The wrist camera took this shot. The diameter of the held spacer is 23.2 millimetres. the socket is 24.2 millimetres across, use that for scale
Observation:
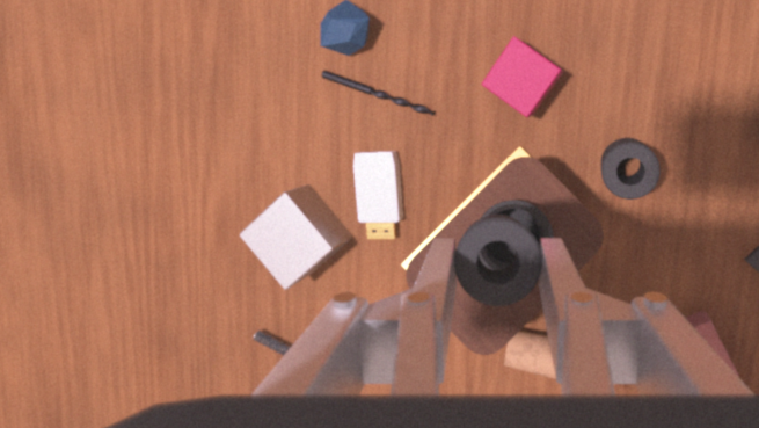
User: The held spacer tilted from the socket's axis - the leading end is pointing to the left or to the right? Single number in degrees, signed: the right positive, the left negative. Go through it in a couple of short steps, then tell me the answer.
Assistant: Leading end at (497, 251)
20 mm back along its center line: (497, 259)
If it were straight, that would be at (498, 259)
The difference has a component of 0.5 px to the left
At about 3.66 px/mm, that's 0.5 / 3.66 = 0.1 mm
Its rear end leans asin(0.1 / 20) = 0° that way
Answer: 0

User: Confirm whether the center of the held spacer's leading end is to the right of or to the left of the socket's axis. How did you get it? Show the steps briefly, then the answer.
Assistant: Leading end at (497, 251), socket at (514, 240)
Gap along the axis ≈ 41.7 mm
Pushed straight in, it lands at (495, 241)
Its miss has a component of 18.8 px to the left
Scale that way ≈ 2.6 px/mm
Offset = 18.8 / 2.6 = 7.2 mm
Answer: Left
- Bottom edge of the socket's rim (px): (514, 271)
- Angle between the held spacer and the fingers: 18 degrees
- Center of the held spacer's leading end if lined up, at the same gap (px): (520, 250)
